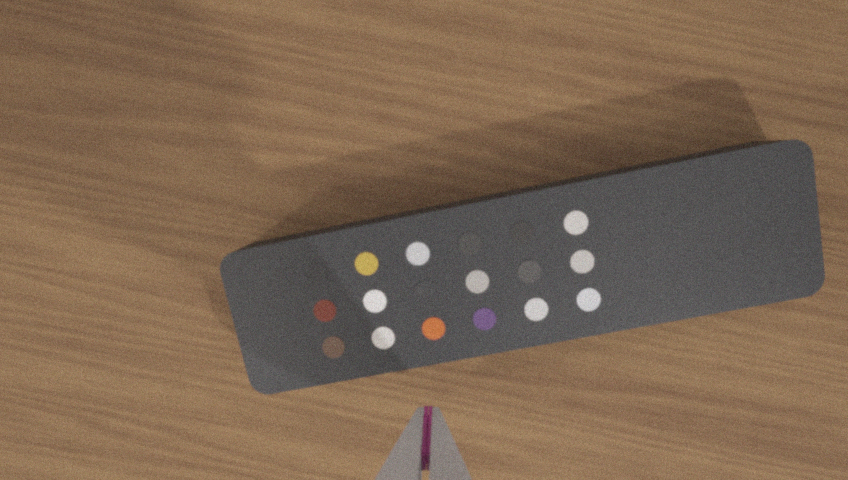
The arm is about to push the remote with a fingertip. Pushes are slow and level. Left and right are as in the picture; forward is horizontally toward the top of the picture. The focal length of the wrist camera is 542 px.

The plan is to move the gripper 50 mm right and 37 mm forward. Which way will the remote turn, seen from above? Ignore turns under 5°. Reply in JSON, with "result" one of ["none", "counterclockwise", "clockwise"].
{"result": "counterclockwise"}

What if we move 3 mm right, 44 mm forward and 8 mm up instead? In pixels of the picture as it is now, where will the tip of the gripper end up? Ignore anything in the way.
(436, 288)

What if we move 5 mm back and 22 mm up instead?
(426, 466)
